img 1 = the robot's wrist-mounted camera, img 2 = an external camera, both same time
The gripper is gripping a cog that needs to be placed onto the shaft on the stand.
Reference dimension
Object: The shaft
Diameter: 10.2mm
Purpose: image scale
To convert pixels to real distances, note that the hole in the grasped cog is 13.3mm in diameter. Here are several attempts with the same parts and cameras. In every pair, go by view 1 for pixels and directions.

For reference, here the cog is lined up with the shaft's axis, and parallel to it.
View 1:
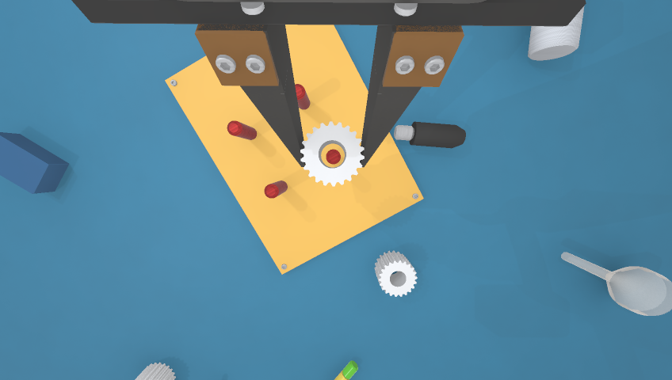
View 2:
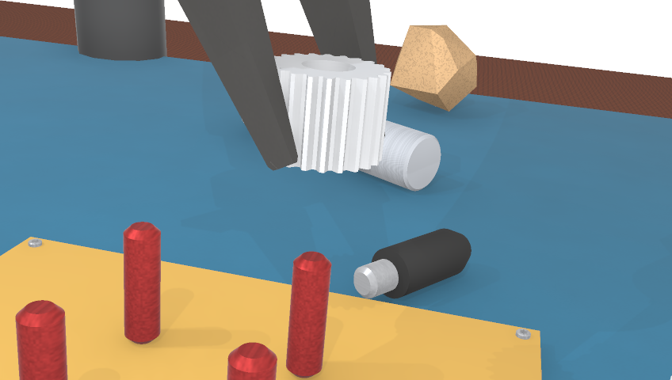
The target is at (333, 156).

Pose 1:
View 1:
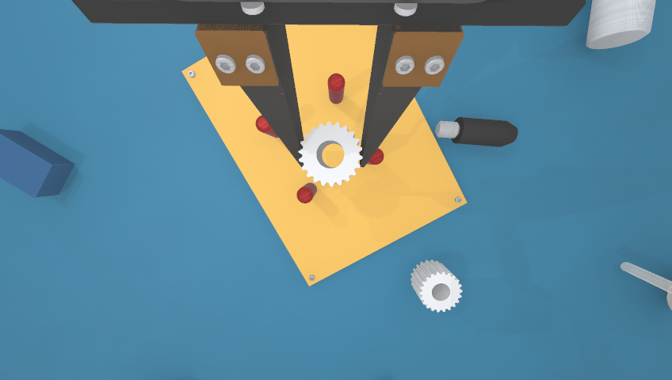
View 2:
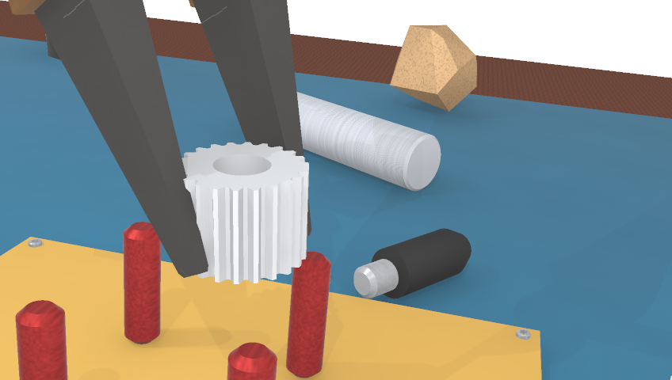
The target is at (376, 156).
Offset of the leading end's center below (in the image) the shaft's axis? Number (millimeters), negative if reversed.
0
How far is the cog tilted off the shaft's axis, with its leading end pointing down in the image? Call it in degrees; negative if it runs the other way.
0

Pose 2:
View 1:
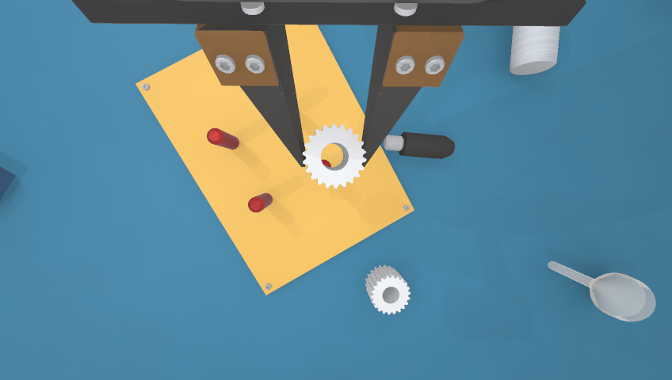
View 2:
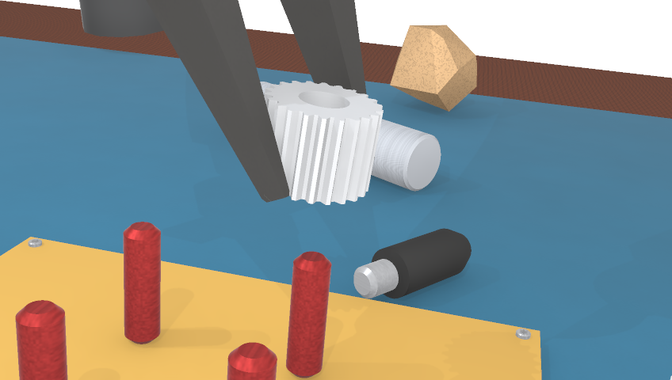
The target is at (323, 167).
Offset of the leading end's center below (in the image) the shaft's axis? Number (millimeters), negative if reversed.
-6
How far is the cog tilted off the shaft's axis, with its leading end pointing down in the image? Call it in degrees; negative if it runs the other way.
-6

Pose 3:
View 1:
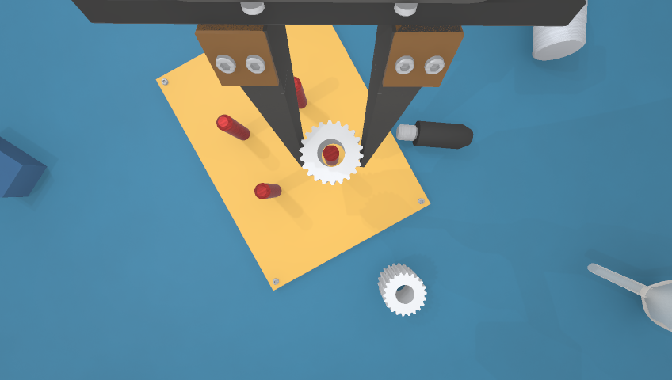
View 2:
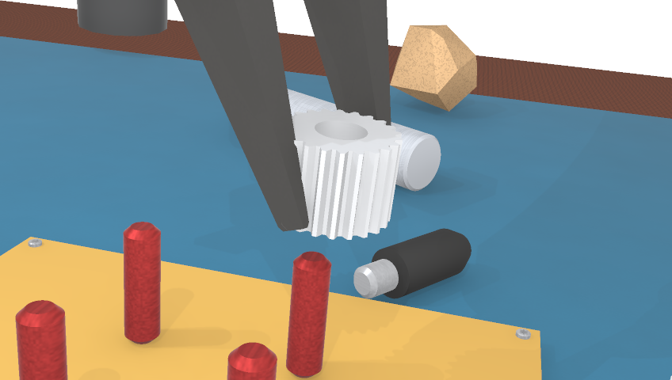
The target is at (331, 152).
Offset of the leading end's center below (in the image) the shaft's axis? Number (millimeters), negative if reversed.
+4
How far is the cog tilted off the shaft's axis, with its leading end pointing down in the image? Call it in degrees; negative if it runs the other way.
-4

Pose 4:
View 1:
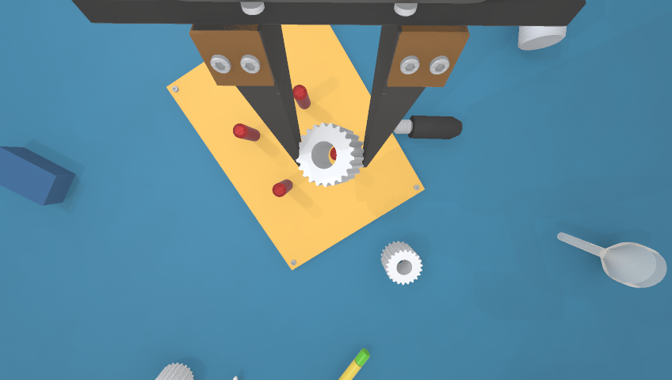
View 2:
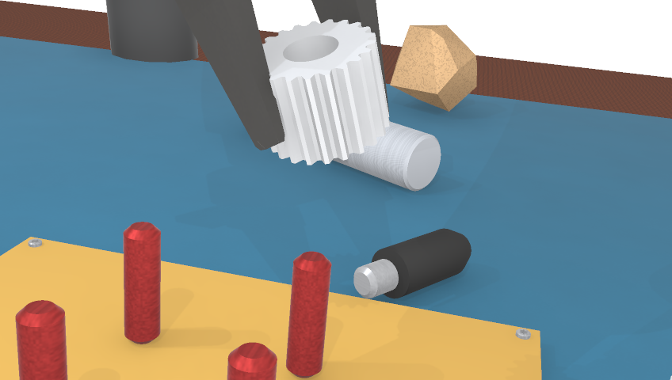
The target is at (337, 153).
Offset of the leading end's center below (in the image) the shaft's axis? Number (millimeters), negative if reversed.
+2
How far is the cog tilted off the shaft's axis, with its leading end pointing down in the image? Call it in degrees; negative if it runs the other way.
0
